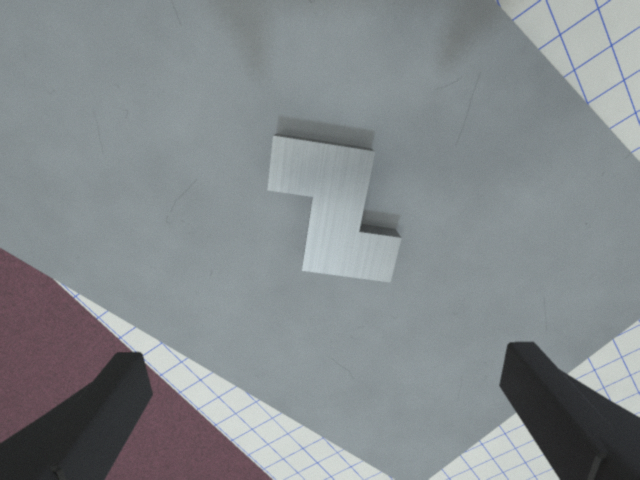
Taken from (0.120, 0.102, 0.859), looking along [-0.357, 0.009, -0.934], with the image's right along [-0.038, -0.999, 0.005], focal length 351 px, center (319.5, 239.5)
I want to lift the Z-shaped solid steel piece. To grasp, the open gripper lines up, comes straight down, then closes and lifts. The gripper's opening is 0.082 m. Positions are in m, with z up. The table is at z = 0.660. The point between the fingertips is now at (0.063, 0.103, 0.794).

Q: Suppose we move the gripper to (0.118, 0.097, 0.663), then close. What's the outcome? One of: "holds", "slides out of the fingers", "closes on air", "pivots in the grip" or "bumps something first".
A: closes on air

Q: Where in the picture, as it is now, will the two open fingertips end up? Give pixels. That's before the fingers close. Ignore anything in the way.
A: (250, 110) and (406, 106)

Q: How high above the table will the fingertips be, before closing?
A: 0.003 m
